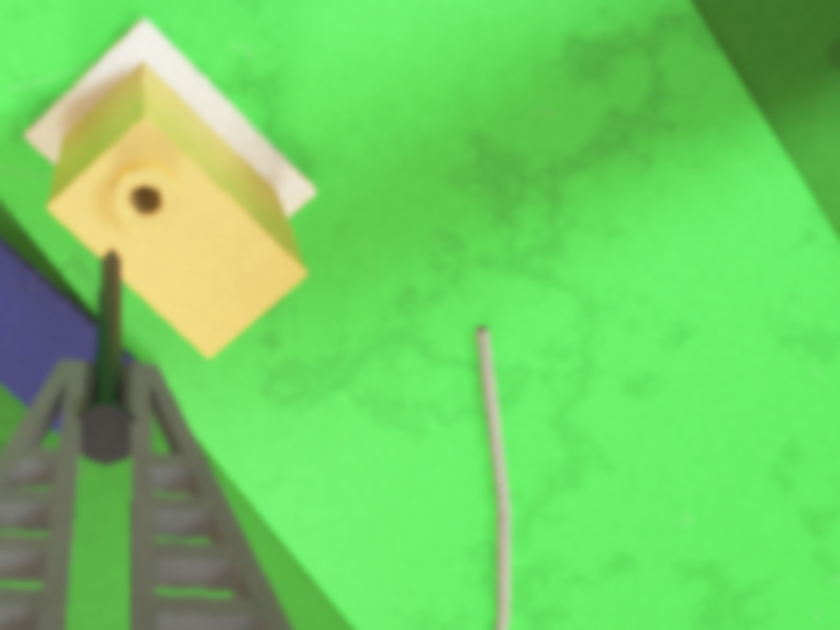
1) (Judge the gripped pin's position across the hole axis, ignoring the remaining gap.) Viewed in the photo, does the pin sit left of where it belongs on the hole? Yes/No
Yes
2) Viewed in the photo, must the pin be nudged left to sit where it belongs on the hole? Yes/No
No
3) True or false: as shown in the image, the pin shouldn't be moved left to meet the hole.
True
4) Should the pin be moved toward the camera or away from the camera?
toward the camera
